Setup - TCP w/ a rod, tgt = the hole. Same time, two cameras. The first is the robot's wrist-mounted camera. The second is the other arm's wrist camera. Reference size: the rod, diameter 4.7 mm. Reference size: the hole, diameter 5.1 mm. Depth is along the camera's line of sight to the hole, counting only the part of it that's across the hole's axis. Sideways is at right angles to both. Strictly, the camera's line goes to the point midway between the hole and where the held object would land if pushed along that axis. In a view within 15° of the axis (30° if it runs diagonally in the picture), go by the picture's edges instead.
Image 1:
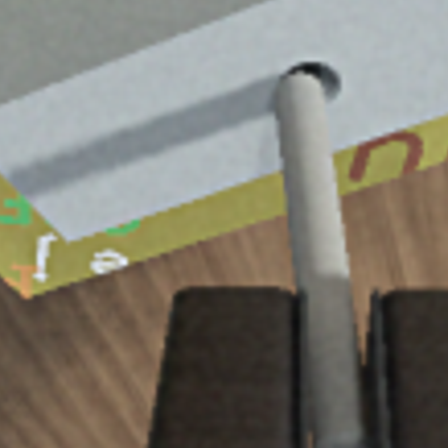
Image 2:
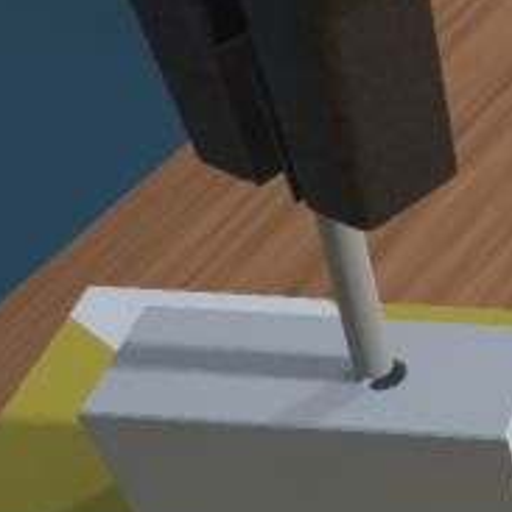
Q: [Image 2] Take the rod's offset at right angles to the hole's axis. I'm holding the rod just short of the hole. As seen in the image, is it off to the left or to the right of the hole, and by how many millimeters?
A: To the left, 0.8 mm
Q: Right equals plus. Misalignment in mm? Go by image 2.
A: -0.8 mm
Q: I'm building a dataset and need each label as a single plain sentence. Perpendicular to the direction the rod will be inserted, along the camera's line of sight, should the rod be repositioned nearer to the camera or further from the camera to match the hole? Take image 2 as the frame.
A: It should be repositioned nearer to the camera.
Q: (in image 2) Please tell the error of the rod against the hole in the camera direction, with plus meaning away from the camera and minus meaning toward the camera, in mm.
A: +1.0 mm
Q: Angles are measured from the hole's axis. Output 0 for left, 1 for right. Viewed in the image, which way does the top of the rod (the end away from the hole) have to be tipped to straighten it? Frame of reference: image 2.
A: 0
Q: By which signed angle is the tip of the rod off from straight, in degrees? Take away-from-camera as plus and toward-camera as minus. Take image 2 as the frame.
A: +3°
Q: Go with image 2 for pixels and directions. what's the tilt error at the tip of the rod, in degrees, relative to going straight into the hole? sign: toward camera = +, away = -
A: -3°
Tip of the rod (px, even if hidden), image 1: (297, 88)
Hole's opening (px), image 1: (310, 85)
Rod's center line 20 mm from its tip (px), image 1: (318, 248)
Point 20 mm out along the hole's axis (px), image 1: (314, 249)
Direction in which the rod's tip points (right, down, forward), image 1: [-0.08, -0.76, 0.65]
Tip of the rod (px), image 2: (373, 369)
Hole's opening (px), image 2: (382, 374)
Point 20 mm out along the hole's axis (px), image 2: (337, 240)
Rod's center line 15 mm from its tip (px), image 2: (350, 272)
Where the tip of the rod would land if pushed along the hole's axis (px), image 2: (374, 370)
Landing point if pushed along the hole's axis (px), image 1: (297, 85)
